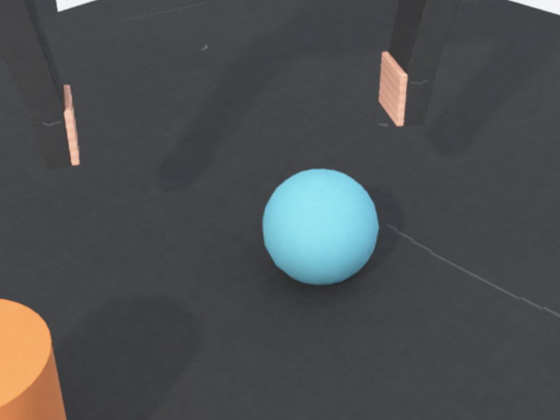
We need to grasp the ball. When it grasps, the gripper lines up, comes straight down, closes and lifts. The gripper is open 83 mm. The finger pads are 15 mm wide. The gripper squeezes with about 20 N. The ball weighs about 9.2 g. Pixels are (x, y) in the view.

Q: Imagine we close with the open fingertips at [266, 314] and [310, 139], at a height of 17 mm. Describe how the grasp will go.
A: It's held firmly, and lifts cleanly.
